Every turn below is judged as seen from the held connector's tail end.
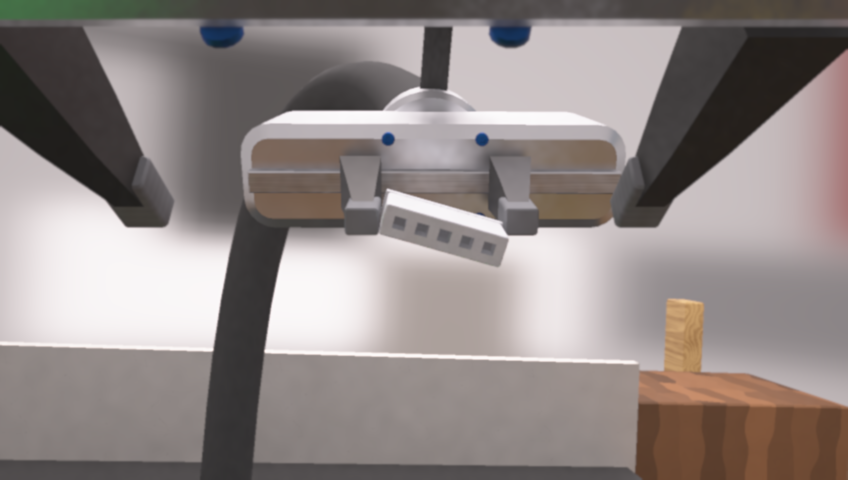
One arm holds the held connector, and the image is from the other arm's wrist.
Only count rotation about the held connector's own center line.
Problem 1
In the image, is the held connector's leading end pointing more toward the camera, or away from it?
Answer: Toward
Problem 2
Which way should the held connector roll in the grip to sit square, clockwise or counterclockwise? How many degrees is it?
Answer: Clockwise, 16.2 deg
